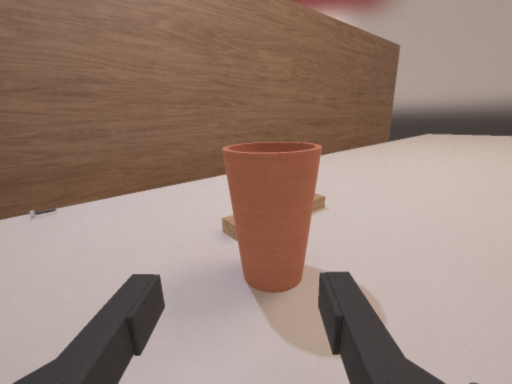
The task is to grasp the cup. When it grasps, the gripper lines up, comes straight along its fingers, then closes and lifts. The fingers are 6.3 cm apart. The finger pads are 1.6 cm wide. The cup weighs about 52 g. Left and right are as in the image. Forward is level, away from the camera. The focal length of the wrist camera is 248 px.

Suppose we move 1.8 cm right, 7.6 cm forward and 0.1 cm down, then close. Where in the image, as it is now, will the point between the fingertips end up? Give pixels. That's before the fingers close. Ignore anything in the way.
(272, 217)

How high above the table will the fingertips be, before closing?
4.5 cm

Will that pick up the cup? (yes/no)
yes
